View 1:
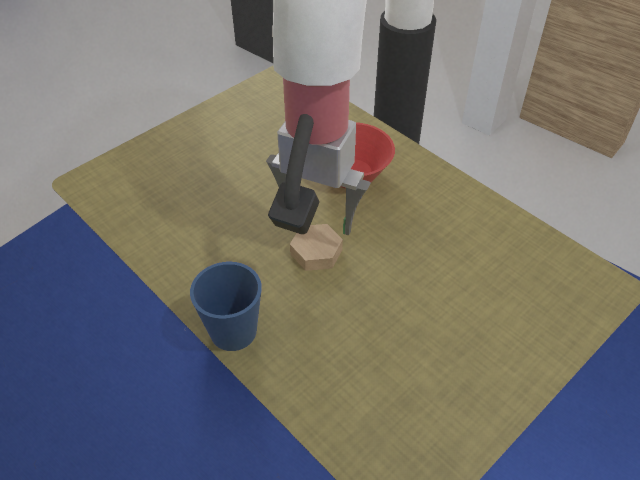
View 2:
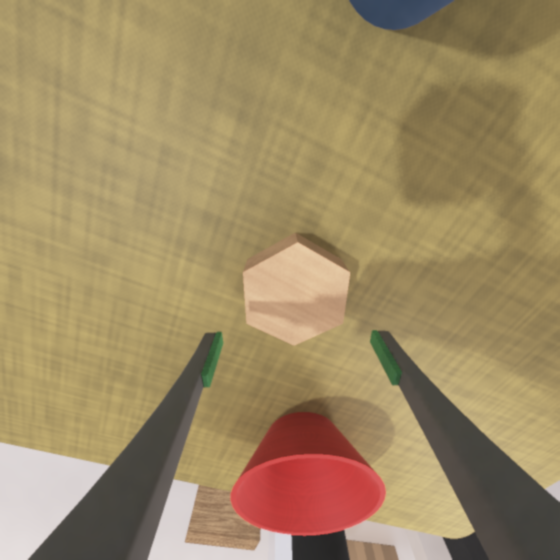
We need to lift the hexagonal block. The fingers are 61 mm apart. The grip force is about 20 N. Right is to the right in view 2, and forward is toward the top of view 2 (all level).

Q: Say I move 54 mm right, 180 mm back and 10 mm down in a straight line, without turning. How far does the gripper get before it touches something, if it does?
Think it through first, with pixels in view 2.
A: Path of the gripper's tip: [296, 336] to [359, 516]
Height above the table: 45 mm to 35 mm
After 90 mm, a finger hits the bowl at [282, 458].
Answer: About 90 mm
